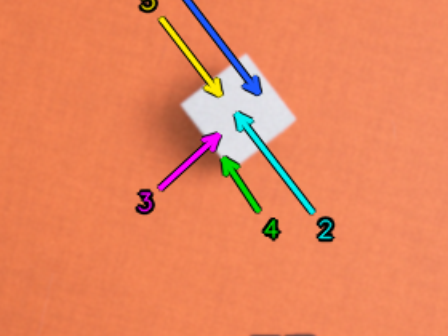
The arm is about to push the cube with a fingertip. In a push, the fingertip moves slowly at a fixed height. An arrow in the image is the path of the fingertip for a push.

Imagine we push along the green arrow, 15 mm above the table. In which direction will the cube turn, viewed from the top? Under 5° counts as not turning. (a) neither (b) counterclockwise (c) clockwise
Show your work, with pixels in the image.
The push goes from [258, 210] to [224, 159].
In the image, it goes mostly up.
The center of mass is at [238, 116].
The push's line passes left of the center of mass.
Pushing up, left of the center of mass, turns it clockwise.
Answer: c
